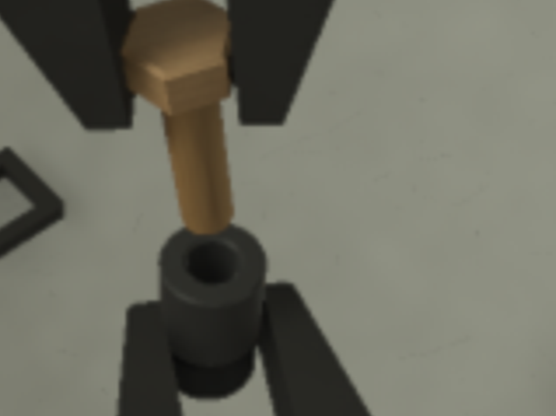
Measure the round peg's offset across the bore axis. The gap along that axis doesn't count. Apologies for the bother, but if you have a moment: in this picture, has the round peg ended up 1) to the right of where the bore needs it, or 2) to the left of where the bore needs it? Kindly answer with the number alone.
2

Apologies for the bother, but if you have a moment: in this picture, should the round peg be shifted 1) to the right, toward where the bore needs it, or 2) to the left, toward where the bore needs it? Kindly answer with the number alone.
1

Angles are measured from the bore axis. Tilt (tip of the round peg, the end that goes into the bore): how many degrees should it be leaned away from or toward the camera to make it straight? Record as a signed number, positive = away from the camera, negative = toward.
-6°

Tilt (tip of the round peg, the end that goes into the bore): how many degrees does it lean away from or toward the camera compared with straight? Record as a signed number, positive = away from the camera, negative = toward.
6°

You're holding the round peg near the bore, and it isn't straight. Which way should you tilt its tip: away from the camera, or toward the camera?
toward

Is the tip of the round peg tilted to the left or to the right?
The tip is tilted to the right.

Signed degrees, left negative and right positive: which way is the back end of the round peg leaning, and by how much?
-7°

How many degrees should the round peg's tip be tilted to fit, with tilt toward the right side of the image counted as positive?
-7°

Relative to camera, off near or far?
Near
